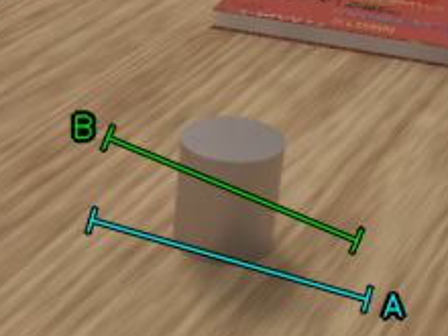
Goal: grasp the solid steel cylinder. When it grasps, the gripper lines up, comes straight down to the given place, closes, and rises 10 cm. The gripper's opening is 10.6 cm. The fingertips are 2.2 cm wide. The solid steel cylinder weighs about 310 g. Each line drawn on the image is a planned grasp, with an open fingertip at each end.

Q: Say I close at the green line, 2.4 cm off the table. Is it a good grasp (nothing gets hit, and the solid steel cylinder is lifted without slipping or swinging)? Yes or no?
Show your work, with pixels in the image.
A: Open fingertips: (107, 137) and (356, 240)
Way in: clear.
The fingers overlap it by 1.6 cm from their tips.
Width at the pads: 3.4 cm
Once gripped, the pads press on it head-on.
Weight: about 310 g
Center of mass: (227, 190), 0.5 cm horizontally from the middle of where it's gripped
The pads can hold that.
Answer: Yes
